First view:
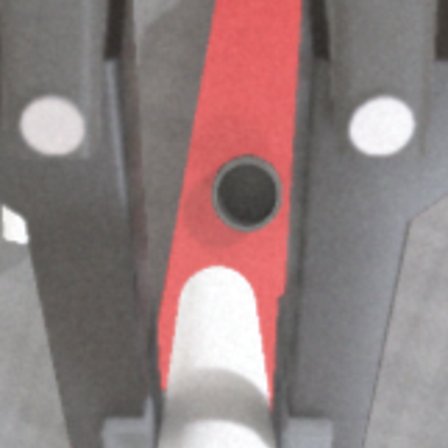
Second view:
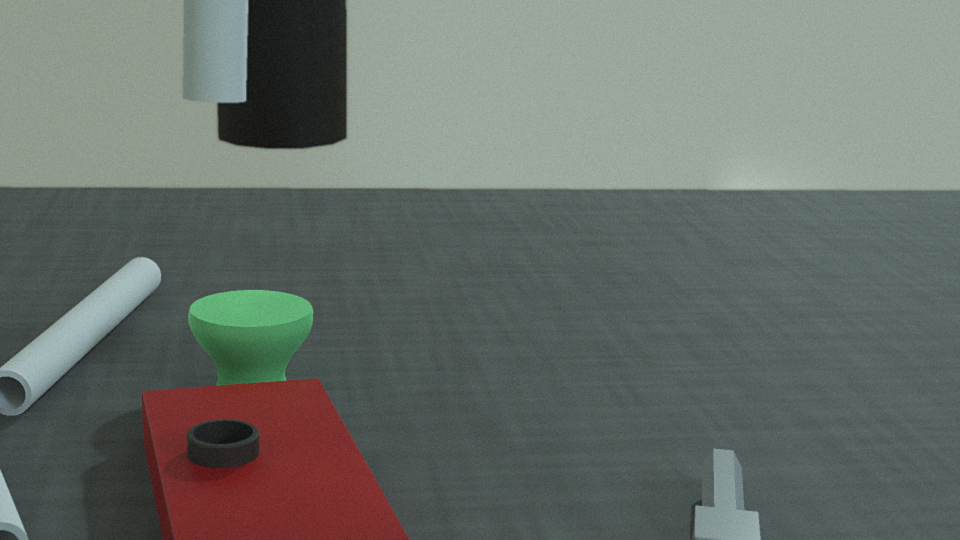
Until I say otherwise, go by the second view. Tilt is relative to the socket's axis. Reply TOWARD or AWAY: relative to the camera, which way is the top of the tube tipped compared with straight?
AWAY

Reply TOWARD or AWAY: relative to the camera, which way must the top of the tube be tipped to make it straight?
TOWARD

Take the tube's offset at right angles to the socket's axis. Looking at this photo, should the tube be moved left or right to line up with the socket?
It should be moved right.

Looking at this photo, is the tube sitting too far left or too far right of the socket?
It's sitting too far left.

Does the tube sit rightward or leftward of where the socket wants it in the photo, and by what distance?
Leftward, 0.8 mm

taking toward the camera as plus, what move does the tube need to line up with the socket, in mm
-6.9 mm

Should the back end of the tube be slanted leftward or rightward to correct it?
It should be slanted leftward.

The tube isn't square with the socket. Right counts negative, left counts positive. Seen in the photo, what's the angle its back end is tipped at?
-2°
